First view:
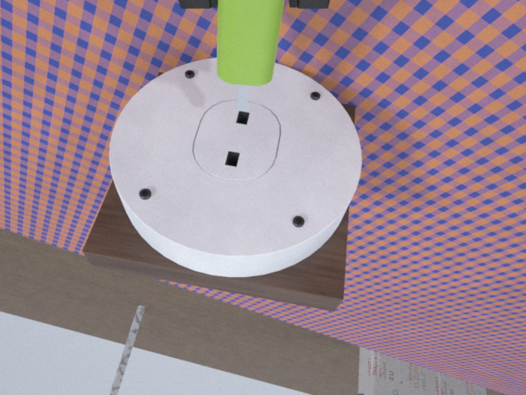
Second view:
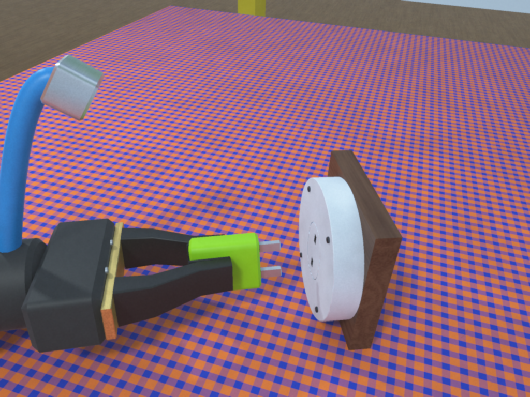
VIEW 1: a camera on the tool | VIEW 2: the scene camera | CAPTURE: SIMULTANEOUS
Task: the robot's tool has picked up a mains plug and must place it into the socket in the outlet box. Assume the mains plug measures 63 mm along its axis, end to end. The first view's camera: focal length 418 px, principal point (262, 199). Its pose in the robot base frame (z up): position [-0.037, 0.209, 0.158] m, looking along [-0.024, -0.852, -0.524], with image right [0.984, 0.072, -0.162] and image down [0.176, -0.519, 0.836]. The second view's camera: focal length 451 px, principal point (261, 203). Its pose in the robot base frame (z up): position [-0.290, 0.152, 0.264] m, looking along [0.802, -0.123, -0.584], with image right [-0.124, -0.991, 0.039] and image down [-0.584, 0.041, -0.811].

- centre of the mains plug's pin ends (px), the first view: (242, 85)
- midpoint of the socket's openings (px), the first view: (237, 137)
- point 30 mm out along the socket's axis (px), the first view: (239, 81)
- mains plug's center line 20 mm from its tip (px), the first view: (246, 36)
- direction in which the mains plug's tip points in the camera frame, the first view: [-0.10, 0.57, 0.81]
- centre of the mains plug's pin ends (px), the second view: (280, 258)
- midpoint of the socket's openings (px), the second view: (313, 250)
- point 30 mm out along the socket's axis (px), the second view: (272, 253)
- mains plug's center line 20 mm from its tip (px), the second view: (253, 260)
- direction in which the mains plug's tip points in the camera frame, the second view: [0.99, -0.08, 0.07]
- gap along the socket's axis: 23.4 mm
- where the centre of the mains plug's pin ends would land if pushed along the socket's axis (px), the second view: (312, 256)
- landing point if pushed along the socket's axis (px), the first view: (240, 127)
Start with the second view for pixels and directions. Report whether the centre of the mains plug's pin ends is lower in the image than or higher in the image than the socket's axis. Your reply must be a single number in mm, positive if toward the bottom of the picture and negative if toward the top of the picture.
3.9
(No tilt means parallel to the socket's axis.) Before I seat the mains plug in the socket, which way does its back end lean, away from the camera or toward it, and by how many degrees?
Away from the camera, by 4 degrees.
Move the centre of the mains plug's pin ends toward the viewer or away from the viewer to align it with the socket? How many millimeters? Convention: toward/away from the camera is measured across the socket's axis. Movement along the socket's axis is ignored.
3.8 mm toward
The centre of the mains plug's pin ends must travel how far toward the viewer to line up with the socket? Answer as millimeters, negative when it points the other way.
3.8
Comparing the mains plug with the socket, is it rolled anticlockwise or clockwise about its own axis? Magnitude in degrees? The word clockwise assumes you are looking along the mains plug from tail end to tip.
9° anticlockwise
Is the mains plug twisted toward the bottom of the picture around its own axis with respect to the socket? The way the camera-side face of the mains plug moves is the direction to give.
no
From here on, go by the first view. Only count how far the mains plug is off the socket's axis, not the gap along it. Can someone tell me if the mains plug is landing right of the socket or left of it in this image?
It's landing right of it.
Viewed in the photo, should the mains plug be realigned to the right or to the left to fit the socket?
Left
